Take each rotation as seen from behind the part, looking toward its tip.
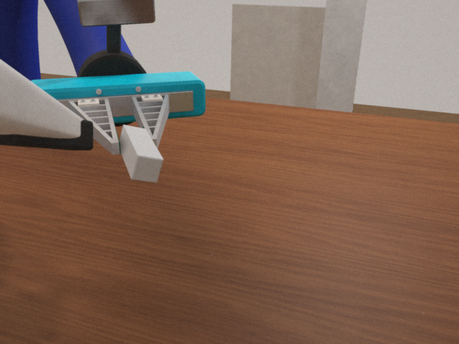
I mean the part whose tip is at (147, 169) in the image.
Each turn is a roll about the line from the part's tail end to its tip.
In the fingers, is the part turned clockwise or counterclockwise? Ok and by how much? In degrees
18° counterclockwise
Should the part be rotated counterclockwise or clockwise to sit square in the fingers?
Clockwise
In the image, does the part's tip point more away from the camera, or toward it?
Toward
